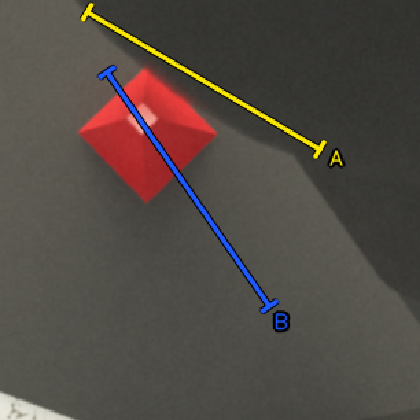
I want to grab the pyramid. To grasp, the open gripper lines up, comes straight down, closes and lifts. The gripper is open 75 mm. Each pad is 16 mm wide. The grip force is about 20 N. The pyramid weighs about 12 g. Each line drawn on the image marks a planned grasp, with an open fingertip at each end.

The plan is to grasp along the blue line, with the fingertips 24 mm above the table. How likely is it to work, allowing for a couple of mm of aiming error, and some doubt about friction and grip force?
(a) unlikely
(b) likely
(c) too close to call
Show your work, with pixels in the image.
Open fingertips: (106, 72) and (269, 306)
Way in: clear.
The fingers overlap it by 14 mm from their tips.
Width at the pads: 13 mm
Once gripped, the pads press on it about 20° from head-on.
Weight: about 12 g
Center of mass: (146, 129), 0 mm horizontally from the middle of where it's gripped
The pads can hold that.
Answer: b
